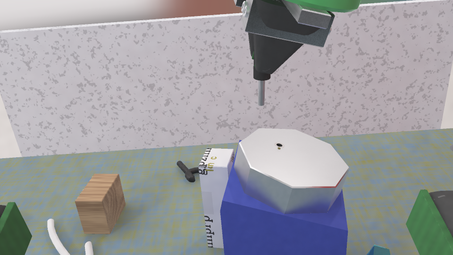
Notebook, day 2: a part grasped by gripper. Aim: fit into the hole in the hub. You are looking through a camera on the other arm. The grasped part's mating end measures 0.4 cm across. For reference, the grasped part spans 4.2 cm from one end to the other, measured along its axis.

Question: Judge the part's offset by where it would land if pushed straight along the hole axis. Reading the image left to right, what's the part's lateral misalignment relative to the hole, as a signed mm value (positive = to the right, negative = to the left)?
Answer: -17.9 mm
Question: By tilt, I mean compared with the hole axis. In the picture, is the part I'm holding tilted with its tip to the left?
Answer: No
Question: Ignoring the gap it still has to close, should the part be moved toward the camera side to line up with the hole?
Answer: No
